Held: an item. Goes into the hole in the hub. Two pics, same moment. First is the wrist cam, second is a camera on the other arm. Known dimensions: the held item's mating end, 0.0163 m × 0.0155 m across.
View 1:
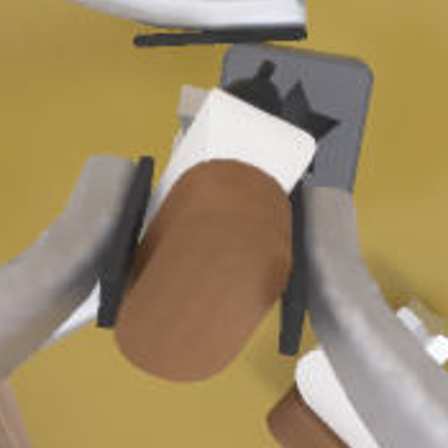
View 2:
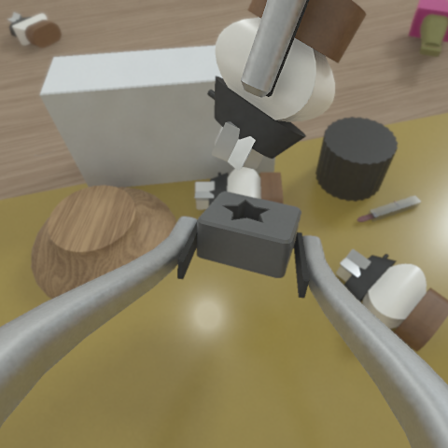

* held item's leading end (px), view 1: (219, 116)
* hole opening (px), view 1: (290, 130)
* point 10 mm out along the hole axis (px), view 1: (290, 138)
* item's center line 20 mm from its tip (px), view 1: (212, 177)
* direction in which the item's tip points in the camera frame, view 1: [0.05, -0.54, 0.84]
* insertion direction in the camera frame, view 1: [0.09, -0.21, 0.97]
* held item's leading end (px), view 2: (232, 158)
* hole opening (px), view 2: (246, 210)
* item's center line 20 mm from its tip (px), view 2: (261, 99)
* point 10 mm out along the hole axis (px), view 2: (249, 187)
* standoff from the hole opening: 23.9 mm
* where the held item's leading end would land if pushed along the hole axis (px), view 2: (226, 223)
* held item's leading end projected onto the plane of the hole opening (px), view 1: (229, 99)
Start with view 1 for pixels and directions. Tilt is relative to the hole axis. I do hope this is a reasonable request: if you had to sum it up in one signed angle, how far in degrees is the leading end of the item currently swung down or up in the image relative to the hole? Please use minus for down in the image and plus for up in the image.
+20.0°
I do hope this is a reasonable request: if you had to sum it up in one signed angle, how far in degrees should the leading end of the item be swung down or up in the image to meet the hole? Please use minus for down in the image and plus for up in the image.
-20.0°
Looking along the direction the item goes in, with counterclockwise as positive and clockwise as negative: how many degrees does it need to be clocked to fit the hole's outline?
20.3°
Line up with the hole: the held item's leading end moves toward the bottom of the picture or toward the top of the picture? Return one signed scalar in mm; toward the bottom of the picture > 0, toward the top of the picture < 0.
5.7
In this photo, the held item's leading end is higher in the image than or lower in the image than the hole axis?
higher
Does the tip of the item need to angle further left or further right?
Further right
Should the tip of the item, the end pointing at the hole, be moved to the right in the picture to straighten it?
Yes
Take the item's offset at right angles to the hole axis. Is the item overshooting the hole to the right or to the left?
left
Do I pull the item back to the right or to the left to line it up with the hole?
right
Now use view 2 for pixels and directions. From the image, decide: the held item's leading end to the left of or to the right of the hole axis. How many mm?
6.9 mm left
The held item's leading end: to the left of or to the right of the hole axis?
left
